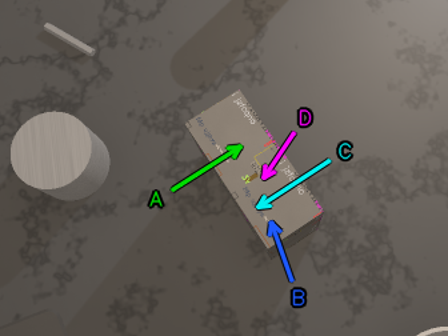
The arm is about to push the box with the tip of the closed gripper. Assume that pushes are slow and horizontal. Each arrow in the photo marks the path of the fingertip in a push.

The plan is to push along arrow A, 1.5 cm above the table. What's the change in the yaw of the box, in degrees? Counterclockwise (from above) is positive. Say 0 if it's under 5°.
-36
